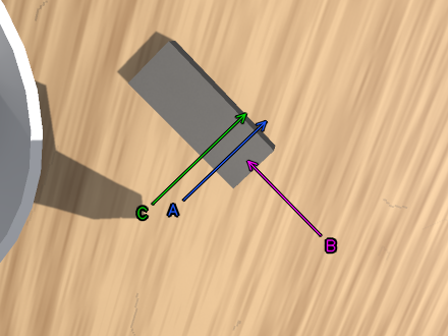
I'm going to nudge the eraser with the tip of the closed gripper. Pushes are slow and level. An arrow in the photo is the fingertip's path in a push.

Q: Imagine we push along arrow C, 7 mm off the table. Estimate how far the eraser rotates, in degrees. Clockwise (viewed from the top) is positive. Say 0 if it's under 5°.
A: -51
